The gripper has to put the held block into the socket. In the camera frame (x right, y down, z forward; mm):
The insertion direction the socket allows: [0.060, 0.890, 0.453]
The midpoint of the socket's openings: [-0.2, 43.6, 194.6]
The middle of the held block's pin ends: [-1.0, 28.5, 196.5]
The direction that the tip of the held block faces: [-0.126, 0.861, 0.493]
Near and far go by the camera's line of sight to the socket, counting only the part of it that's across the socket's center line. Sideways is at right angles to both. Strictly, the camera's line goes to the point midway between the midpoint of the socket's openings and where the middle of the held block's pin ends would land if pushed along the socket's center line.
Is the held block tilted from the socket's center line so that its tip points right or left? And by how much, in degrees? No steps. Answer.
Left, 10.5 degrees
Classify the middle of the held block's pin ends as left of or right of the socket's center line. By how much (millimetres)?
Right, 0.4 mm
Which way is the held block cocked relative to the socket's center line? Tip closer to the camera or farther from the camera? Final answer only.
Farther
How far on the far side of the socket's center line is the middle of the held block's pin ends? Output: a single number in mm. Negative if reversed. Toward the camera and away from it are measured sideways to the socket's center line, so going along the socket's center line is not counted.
8.5
